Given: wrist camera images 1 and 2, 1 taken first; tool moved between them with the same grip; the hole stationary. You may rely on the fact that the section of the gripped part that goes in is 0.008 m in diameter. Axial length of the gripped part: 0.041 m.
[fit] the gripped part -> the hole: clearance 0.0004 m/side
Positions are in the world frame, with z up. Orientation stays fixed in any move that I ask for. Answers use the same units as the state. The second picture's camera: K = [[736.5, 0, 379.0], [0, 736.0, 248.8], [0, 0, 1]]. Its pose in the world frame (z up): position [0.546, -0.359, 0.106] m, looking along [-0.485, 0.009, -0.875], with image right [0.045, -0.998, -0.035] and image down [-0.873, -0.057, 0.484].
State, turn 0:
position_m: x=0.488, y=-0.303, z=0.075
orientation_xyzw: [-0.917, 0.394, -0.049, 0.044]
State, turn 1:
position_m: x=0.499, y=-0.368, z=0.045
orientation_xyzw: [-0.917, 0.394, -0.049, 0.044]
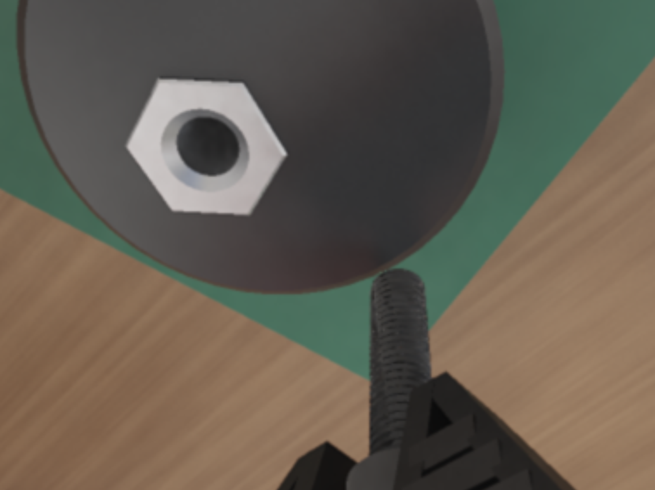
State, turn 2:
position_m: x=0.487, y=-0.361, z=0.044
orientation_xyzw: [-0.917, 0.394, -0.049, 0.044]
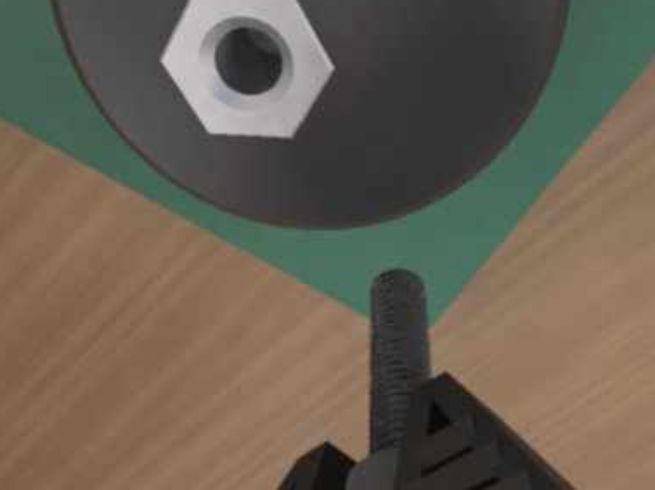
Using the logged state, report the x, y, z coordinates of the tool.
x=0.487, y=-0.361, z=0.044
